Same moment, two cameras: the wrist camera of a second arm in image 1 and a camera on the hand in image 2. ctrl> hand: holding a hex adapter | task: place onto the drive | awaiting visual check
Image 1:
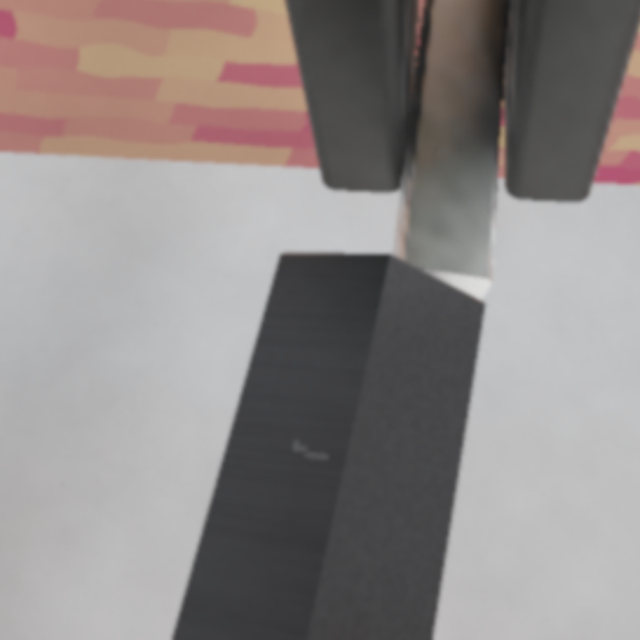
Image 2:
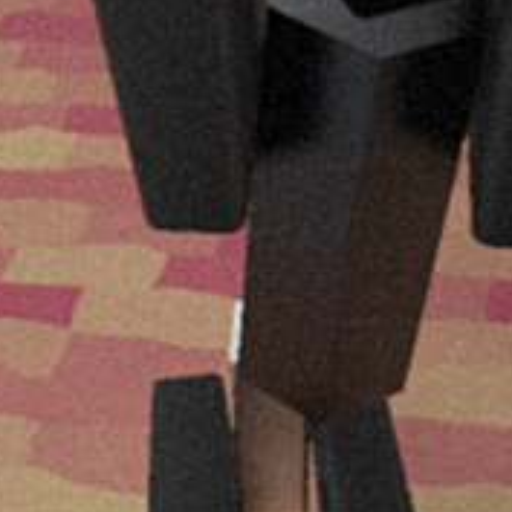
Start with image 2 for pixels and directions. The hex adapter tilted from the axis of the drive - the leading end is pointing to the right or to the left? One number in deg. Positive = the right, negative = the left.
-5
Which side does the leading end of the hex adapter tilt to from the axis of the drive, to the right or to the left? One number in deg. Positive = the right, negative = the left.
-5
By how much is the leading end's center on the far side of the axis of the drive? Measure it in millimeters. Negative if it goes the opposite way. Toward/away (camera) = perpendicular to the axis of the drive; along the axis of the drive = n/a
-3.1
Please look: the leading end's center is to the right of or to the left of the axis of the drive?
Right
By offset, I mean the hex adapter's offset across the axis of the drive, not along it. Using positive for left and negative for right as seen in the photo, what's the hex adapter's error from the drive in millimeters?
-4.1 mm
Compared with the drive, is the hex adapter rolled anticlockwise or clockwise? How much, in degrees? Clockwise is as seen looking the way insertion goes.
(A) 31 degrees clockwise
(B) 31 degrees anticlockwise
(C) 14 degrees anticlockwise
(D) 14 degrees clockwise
B
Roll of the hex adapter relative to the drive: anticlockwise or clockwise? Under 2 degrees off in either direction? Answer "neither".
Anticlockwise
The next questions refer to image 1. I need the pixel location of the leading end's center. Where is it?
(376, 296)
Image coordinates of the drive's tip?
(437, 289)
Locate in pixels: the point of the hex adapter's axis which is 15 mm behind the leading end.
(323, 539)
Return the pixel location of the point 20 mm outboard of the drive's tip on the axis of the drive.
(407, 612)
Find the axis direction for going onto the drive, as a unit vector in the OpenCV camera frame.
[0.12, -0.83, 0.54]
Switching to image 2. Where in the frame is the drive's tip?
(270, 331)
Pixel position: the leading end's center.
(321, 345)
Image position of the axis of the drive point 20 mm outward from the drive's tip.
(266, 163)
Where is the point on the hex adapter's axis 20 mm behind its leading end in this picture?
(349, 173)
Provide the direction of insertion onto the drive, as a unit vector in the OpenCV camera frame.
[0.00, 0.73, 0.68]
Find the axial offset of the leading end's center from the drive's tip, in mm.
2.2 mm
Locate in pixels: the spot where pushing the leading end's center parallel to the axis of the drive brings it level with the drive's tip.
(321, 362)
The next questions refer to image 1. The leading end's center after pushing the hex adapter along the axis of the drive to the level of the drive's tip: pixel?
(380, 264)
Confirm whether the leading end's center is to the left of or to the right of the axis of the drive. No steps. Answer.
Left
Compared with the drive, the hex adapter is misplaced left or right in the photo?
Left
